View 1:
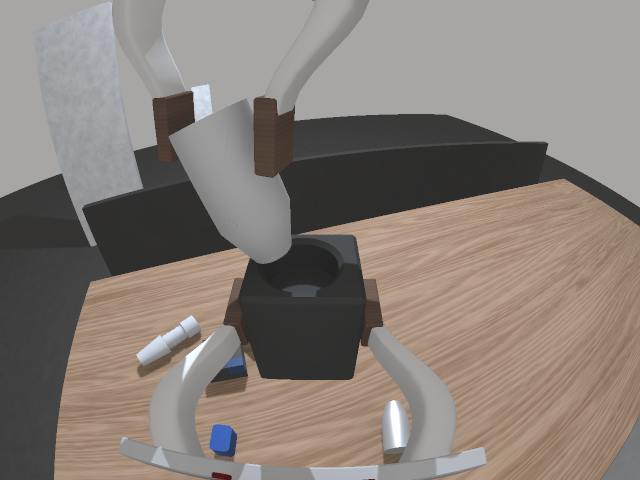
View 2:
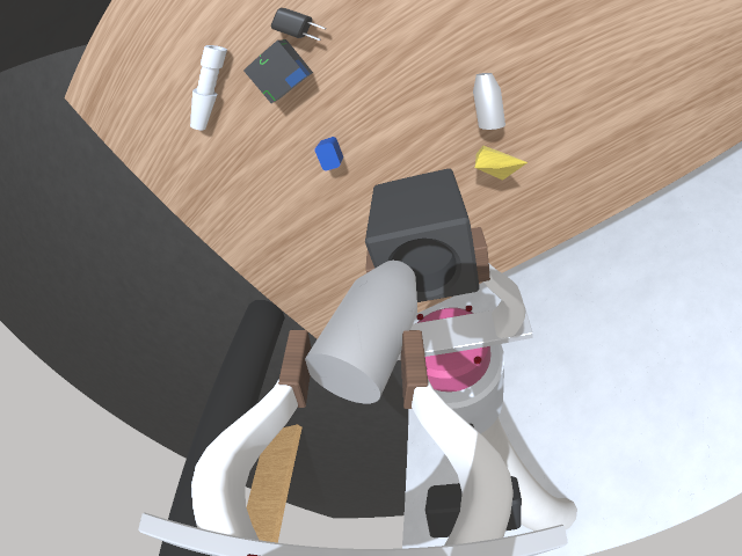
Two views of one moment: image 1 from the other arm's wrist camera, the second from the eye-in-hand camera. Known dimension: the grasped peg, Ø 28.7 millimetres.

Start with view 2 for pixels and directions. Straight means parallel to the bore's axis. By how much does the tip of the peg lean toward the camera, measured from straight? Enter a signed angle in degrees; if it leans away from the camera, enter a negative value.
2°

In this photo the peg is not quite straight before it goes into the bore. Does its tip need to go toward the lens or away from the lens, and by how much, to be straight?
Away from the lens, 2°

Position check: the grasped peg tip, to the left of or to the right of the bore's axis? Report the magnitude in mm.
Left, 11 mm

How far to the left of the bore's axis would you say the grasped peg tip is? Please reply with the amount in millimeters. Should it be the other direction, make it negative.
11

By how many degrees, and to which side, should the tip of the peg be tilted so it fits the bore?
19° to the left

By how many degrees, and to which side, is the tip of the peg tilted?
19° to the right
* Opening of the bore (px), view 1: [300, 262]
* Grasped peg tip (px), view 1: [272, 250]
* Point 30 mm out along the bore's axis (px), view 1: [297, 191]
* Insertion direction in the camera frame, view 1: [0.00, 0.82, 0.57]
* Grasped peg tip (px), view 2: [398, 274]
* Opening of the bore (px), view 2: [423, 270]
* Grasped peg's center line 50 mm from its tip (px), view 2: [348, 366]
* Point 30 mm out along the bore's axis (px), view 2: [427, 319]
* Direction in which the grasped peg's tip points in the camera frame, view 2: [0.39, -0.64, 0.66]
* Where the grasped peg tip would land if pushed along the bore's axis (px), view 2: [398, 269]
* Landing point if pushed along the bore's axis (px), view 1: [273, 257]

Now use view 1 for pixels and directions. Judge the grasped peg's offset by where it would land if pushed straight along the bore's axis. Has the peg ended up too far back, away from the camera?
Yes

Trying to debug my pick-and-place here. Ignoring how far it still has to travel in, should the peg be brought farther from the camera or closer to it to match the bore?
Closer
